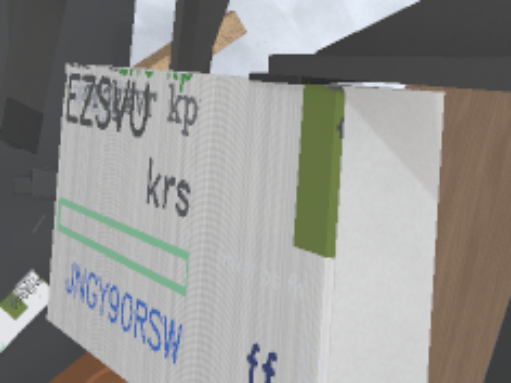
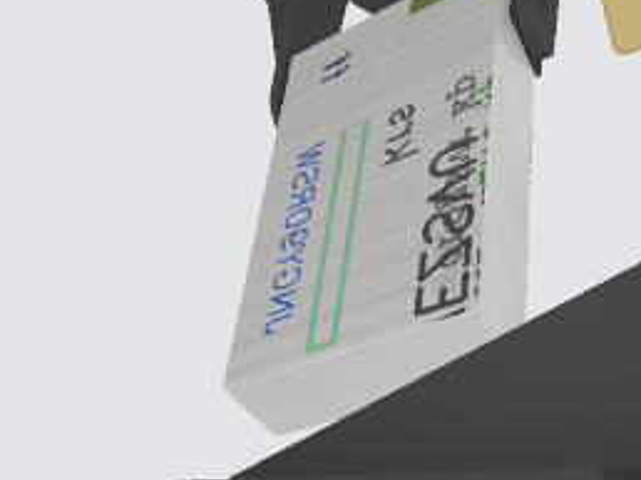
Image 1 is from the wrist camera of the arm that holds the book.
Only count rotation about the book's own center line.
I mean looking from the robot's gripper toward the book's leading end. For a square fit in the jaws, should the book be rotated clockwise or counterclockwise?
counterclockwise
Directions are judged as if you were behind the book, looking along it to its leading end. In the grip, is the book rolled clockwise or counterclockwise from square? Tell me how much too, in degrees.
clockwise, 4 degrees
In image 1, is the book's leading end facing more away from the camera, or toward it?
away
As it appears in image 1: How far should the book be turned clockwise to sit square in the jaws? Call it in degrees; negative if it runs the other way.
-4
